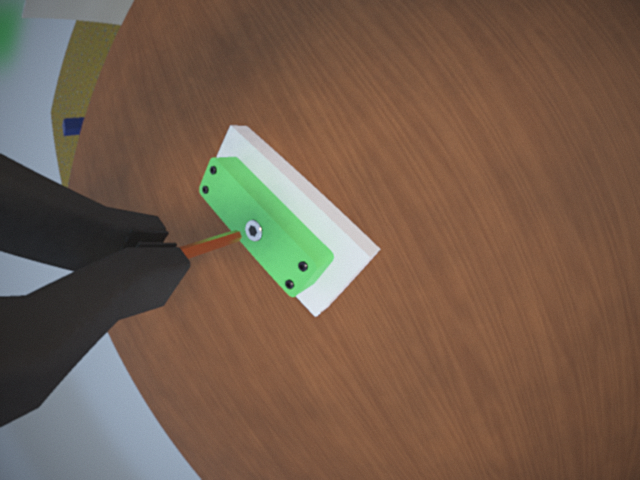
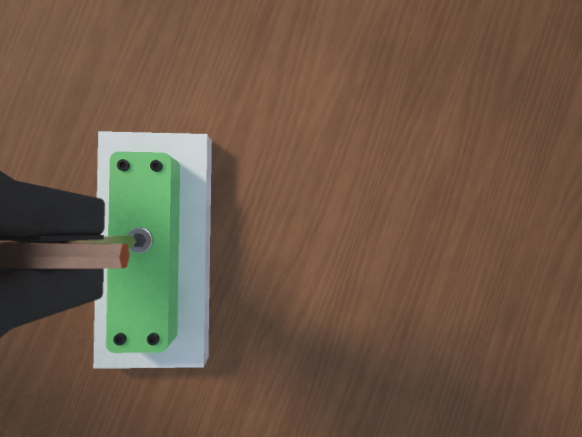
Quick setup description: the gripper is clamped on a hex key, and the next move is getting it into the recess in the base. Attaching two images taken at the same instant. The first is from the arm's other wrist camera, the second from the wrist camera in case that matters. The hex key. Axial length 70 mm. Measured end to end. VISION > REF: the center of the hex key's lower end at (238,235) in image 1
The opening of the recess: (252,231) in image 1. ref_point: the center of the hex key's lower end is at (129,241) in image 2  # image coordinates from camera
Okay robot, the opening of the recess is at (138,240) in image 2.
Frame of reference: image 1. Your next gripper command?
It's lined up and straight, so slide it straight in.
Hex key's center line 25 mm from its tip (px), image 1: (192,250)
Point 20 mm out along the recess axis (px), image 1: (220,241)
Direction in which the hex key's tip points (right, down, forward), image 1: [0.52, -0.24, 0.82]
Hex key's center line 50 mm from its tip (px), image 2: (49,249)
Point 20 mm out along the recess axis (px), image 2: (118,242)
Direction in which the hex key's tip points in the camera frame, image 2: [-0.05, 0.02, 1.00]
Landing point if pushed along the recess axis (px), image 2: (138,240)
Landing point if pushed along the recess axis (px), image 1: (252,230)
